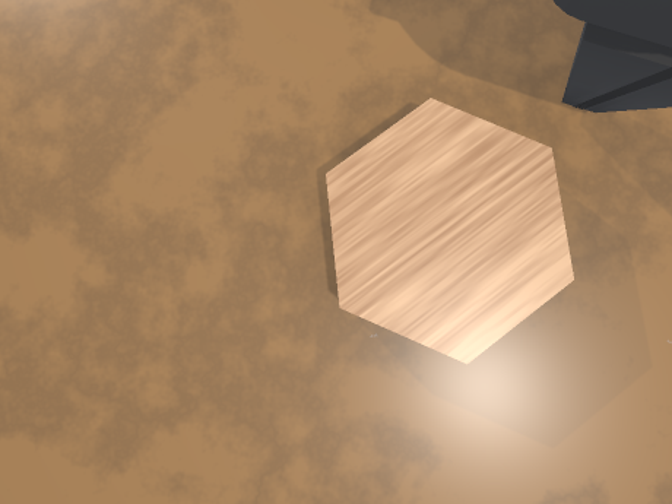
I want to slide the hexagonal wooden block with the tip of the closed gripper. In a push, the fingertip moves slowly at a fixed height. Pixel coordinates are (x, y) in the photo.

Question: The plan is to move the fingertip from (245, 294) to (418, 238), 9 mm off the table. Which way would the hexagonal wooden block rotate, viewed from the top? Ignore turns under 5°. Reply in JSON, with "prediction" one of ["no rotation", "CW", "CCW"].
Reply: {"prediction": "no rotation"}

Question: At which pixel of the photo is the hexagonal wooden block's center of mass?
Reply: (443, 229)

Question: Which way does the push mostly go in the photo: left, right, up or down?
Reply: right
